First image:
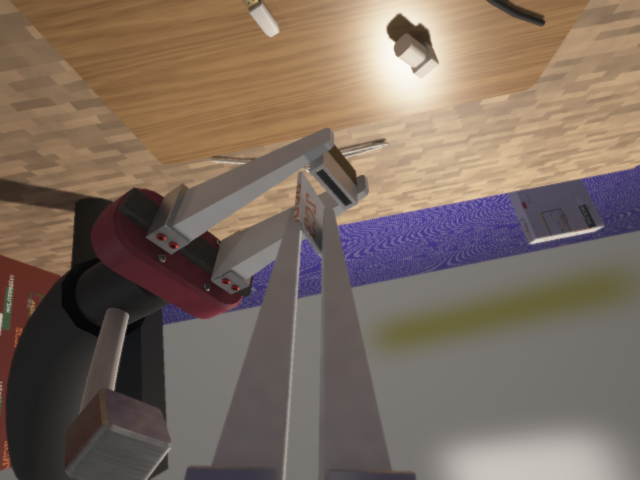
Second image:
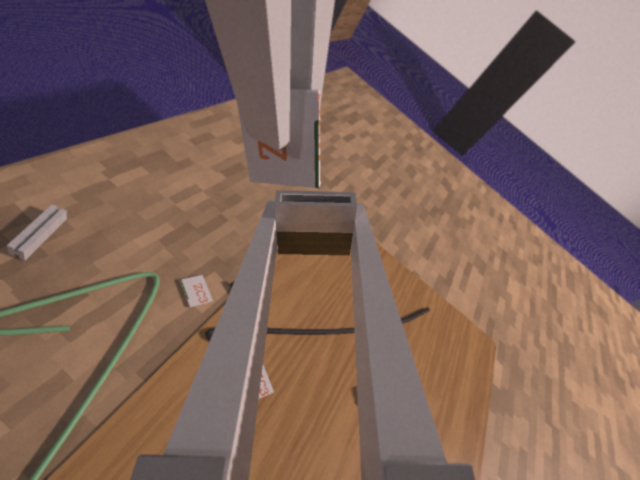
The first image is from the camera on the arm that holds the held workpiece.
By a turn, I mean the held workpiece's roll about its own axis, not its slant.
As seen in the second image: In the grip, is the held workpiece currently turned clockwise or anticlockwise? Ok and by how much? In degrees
29 degrees anticlockwise
